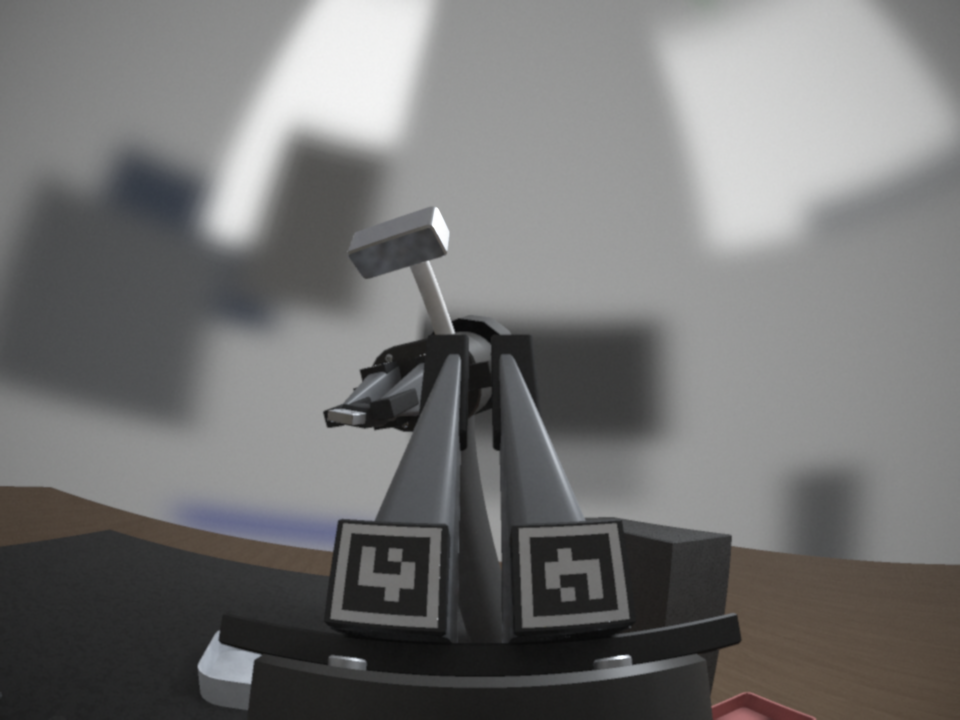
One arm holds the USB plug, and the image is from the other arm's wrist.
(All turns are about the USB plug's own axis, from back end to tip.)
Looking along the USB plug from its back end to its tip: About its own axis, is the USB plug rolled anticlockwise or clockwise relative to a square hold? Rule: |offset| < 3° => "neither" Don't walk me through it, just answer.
anticlockwise
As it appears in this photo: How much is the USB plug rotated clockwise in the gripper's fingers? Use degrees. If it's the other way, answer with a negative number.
17
